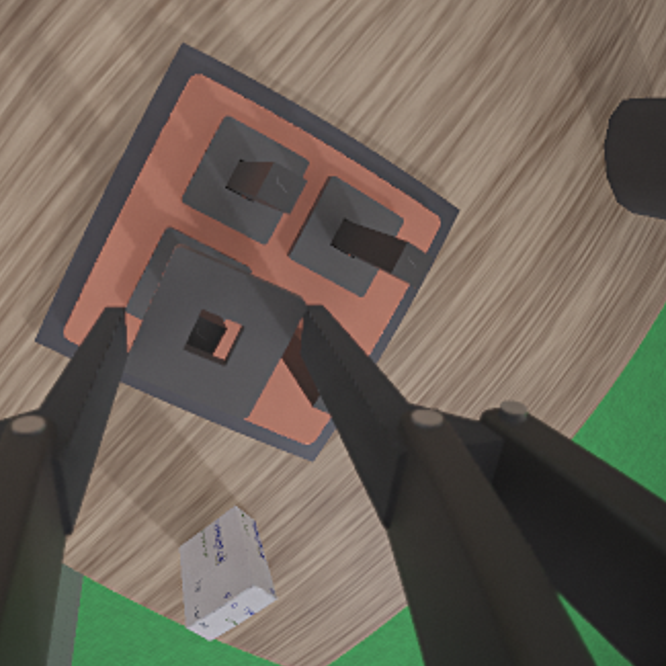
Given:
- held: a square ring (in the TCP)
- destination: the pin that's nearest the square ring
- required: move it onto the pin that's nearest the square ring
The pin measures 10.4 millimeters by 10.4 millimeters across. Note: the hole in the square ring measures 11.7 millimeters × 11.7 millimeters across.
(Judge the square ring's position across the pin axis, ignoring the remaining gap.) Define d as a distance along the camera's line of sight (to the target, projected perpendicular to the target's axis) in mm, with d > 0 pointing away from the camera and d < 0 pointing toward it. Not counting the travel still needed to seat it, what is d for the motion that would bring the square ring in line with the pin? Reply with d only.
3.3
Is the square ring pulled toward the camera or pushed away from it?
pulled
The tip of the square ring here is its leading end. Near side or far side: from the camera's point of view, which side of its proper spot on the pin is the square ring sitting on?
Near side
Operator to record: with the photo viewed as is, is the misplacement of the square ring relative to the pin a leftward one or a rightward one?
Rightward
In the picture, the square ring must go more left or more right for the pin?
More left
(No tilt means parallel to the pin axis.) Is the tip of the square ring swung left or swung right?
It's swung right.
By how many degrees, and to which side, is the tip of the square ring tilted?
5° to the right
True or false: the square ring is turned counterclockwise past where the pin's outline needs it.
True
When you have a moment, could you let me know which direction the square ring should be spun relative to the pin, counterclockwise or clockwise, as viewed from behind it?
Clockwise
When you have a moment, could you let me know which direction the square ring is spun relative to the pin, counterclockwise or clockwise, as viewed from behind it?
Counterclockwise
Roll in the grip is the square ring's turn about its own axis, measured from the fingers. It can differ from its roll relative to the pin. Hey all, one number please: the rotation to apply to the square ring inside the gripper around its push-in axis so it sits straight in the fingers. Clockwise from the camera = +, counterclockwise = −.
-24°
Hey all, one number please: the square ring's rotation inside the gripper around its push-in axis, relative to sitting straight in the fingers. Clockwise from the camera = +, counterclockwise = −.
24°
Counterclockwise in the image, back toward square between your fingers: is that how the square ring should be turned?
Yes
